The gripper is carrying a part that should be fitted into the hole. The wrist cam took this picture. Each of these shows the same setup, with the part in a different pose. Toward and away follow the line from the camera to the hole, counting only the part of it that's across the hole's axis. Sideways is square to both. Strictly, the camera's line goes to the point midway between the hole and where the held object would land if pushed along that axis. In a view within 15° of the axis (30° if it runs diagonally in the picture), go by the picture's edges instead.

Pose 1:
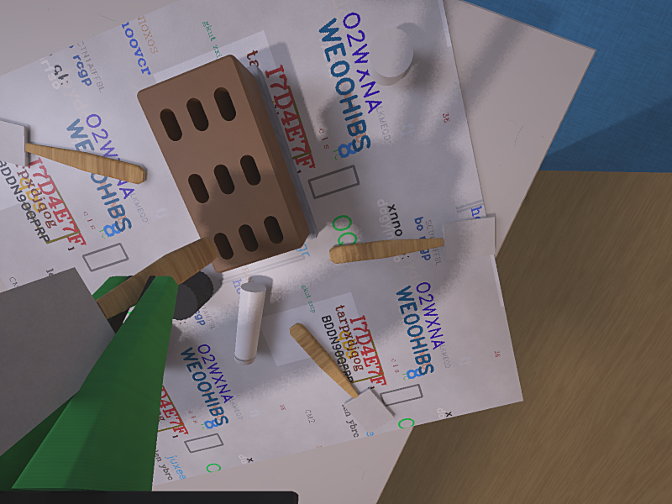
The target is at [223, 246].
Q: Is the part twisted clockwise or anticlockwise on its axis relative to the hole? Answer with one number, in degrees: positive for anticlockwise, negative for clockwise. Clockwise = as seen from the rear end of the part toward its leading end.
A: 2.9

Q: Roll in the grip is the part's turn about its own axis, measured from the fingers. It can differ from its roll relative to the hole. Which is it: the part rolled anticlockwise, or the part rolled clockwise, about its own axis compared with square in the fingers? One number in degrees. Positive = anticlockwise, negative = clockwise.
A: 21.2

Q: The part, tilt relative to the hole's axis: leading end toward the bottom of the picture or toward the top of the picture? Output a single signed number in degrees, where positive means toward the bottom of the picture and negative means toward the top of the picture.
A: 0.4
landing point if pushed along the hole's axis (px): [221, 241]
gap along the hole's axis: 1.5 cm

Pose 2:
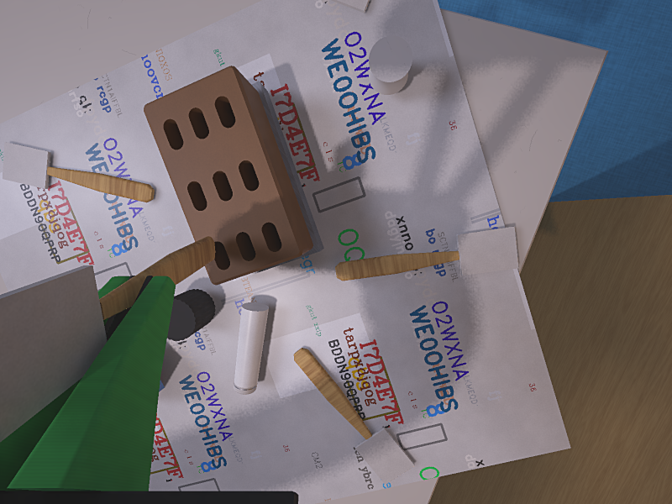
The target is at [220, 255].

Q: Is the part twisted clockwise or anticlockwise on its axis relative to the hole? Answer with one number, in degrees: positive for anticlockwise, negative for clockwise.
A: -20.0

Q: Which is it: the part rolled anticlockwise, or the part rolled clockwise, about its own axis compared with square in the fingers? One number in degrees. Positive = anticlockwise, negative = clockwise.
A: 0.0

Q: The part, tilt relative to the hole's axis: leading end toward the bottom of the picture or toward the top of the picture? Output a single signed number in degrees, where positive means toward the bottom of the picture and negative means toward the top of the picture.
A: -7.7
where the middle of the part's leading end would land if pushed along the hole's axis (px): [216, 246]
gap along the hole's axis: 0.6 cm

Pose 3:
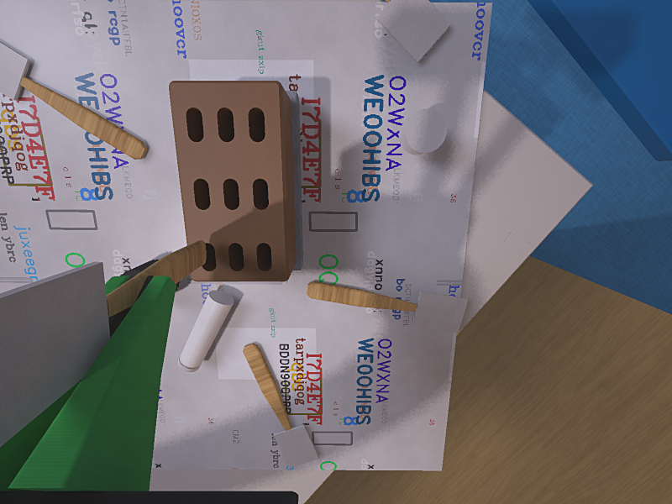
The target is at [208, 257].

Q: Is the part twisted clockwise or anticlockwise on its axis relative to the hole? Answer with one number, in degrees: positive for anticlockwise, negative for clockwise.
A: -2.9

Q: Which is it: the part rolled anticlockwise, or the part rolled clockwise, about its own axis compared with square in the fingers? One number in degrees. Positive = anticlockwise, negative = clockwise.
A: -2.9
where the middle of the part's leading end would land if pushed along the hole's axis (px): [207, 248]
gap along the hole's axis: 0.6 cm

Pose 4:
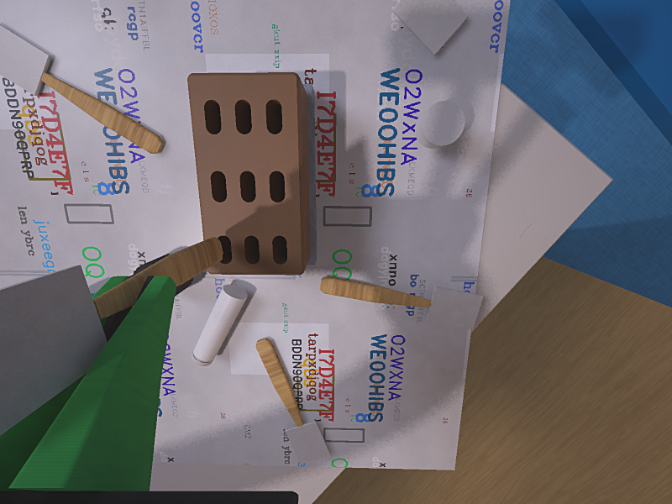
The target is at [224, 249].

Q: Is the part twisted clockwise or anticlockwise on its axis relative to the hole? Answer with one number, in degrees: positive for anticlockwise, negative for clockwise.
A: 8.8

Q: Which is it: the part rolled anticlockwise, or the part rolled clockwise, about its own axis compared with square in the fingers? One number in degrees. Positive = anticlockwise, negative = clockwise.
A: 8.8

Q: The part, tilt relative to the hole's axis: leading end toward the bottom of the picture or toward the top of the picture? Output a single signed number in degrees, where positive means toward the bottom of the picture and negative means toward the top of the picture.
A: 1.2
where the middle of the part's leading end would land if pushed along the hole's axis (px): [224, 244]
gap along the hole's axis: 0.8 cm

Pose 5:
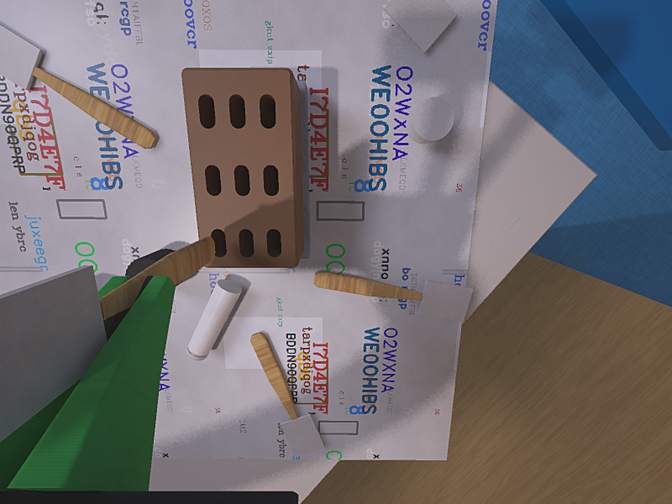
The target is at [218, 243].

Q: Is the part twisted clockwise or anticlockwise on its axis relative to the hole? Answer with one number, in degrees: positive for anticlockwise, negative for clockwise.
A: 0.0

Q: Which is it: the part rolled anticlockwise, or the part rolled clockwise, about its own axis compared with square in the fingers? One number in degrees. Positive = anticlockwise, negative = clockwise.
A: 0.0

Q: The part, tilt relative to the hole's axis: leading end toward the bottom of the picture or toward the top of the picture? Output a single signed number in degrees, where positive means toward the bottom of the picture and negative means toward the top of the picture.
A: 0.0
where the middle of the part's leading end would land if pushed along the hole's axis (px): [218, 243]
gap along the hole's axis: 1.1 cm

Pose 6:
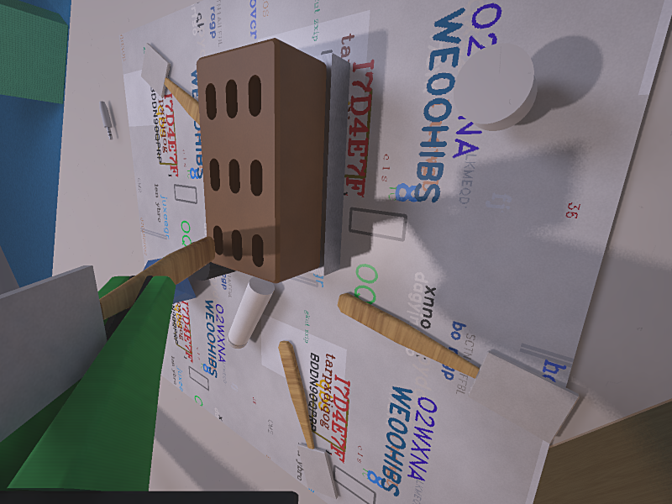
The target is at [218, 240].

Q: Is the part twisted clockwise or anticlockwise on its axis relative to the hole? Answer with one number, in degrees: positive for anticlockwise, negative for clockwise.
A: 3.0

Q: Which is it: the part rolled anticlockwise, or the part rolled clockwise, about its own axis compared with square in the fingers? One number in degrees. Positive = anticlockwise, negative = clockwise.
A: 0.0

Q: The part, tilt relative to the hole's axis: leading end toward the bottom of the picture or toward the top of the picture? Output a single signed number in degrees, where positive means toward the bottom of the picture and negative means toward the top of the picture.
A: -7.8
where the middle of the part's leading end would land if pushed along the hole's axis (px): [218, 245]
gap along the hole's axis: 0.4 cm

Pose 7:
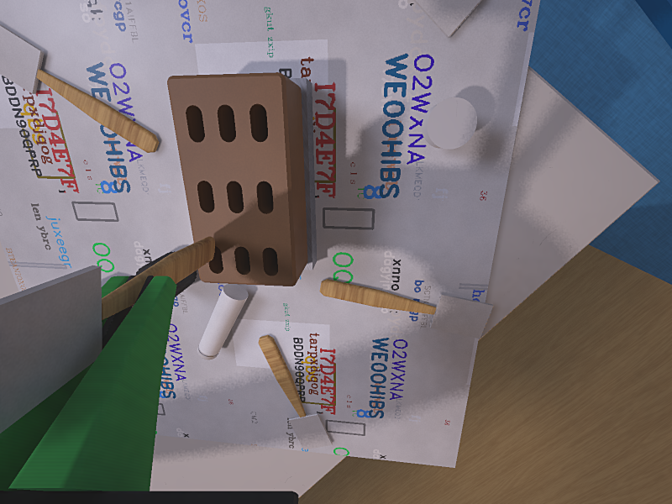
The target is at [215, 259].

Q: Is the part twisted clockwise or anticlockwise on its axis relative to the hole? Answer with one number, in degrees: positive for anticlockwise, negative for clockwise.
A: -9.4

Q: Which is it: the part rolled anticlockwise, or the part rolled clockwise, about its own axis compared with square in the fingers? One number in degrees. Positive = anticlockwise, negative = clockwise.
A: -9.4

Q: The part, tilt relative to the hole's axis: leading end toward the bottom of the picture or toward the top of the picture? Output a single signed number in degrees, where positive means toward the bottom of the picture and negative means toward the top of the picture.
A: 1.3
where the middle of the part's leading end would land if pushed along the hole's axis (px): [213, 246]
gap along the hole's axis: 0.2 cm

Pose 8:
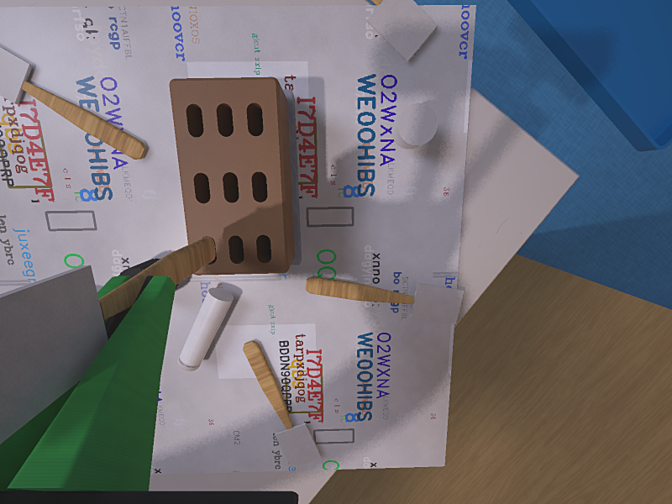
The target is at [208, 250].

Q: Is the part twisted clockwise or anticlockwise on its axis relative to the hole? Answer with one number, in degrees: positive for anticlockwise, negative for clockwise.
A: 1.0

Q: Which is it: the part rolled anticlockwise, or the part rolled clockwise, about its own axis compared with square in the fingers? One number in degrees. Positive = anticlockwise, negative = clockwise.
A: 2.2

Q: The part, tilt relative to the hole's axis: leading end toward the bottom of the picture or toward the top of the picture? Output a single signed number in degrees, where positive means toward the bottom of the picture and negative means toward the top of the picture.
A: -1.2
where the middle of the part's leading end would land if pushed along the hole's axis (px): [218, 243]
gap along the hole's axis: 1.0 cm
